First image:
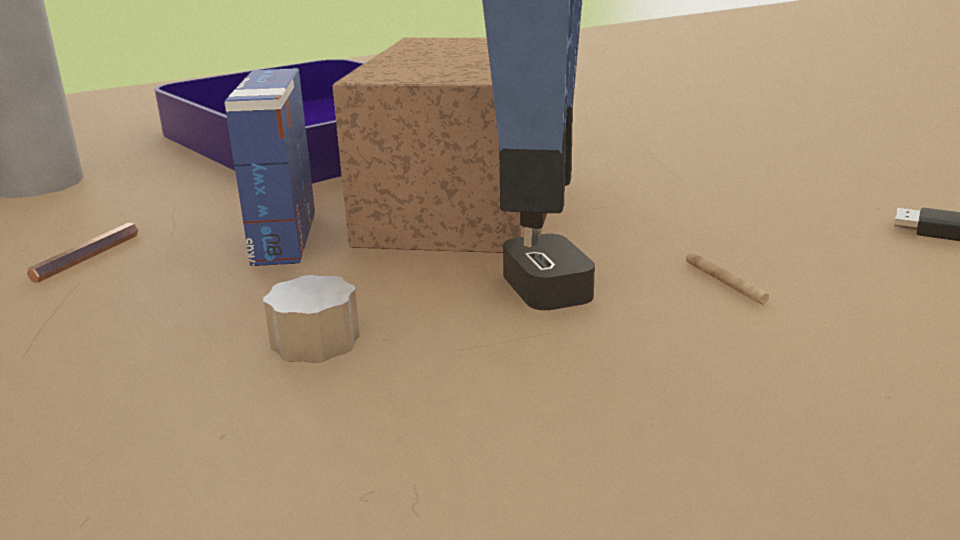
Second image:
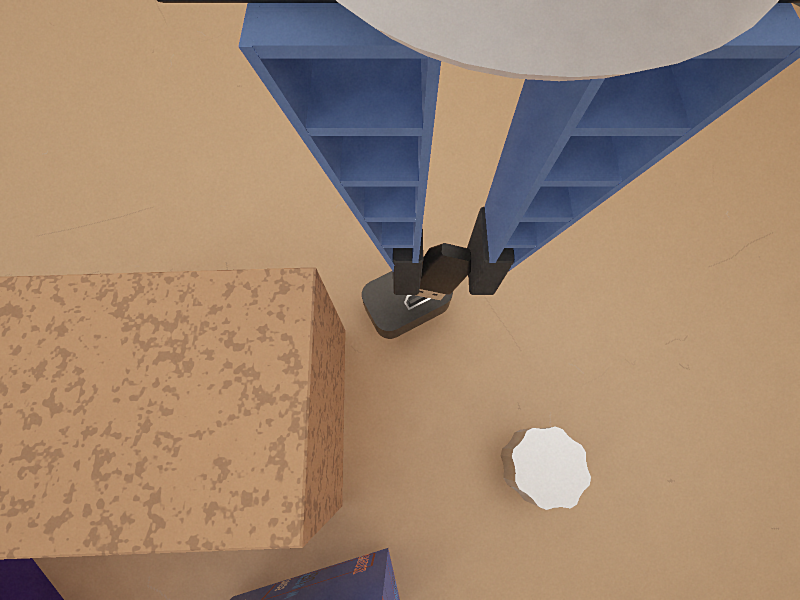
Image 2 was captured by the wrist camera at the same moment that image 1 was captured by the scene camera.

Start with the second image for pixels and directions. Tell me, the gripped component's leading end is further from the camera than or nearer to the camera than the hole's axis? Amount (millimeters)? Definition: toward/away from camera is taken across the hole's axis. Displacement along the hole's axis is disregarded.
2.1 mm nearer
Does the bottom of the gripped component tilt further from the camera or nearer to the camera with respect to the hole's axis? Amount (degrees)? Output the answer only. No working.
7° nearer
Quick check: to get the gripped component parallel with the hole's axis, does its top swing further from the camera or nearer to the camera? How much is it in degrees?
7° nearer
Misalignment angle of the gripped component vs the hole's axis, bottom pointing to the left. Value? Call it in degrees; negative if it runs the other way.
15
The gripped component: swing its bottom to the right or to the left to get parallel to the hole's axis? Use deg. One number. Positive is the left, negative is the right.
-15
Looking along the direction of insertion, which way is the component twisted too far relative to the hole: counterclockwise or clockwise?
clockwise
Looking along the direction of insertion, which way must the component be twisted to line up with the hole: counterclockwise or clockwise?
counterclockwise
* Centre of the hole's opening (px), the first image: [540, 260]
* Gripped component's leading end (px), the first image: [534, 235]
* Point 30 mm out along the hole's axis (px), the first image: [541, 181]
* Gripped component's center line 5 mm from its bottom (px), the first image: [534, 224]
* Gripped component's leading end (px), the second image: [424, 292]
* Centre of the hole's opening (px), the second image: [420, 296]
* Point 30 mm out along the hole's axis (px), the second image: [424, 267]
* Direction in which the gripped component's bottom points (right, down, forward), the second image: [-0.27, 0.41, 0.87]
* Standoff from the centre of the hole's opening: 10.1 mm
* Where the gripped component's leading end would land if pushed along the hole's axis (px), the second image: [423, 301]
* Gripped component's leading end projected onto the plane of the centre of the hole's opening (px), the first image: [534, 261]
